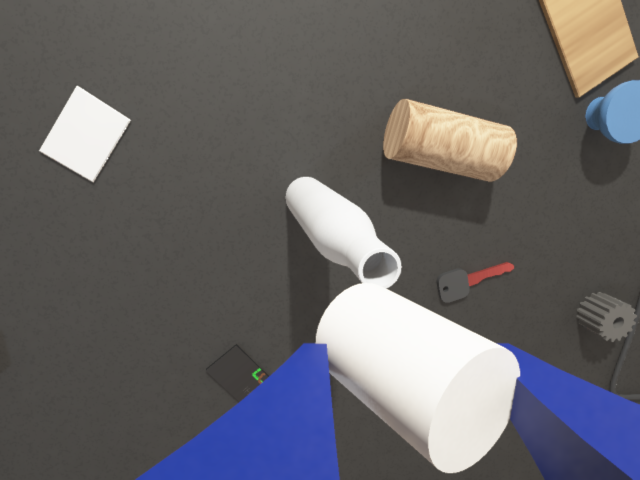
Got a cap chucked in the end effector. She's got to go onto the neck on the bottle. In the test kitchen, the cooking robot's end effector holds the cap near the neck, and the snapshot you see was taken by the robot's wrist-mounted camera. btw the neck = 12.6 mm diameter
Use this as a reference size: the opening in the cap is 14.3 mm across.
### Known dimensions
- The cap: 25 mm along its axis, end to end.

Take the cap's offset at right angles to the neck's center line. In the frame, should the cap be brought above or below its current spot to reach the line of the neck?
Below
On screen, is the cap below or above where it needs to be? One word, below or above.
above
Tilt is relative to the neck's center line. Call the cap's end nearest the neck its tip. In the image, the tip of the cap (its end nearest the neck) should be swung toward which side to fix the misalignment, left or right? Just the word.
right
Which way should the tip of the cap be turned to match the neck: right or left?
Right
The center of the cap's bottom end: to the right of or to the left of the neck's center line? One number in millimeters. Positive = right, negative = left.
-19.1
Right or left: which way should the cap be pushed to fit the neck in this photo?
It should be pushed to the right.
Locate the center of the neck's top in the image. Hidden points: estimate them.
[380, 269]
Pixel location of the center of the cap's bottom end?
[356, 329]
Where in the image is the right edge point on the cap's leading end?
[393, 318]
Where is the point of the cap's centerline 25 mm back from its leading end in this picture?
[475, 409]
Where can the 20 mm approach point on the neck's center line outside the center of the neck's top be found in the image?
[408, 296]
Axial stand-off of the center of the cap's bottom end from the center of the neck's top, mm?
41.8 mm
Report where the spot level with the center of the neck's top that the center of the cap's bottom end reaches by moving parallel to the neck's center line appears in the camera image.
[313, 258]
